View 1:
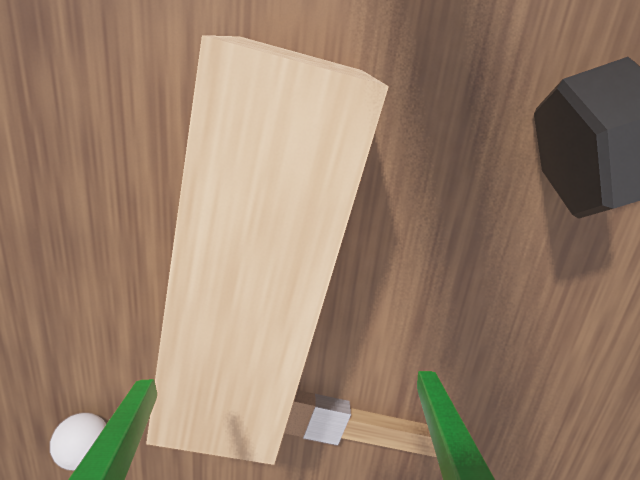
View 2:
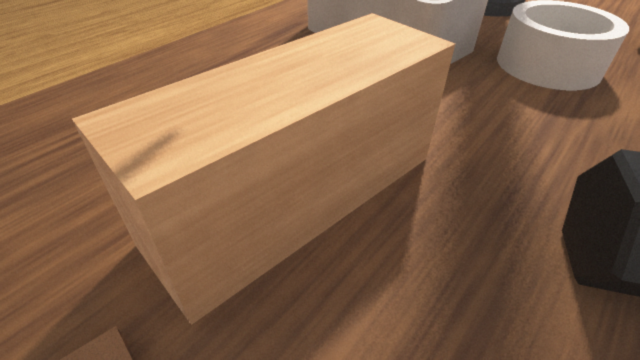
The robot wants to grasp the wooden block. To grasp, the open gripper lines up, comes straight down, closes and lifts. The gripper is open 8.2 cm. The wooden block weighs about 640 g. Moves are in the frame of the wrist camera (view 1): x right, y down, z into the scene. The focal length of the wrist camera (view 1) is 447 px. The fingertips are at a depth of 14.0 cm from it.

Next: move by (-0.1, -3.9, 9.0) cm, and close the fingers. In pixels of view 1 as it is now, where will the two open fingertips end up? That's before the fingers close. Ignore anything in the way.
(218, 254) and (377, 250)

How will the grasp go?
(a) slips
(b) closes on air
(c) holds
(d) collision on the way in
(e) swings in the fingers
d
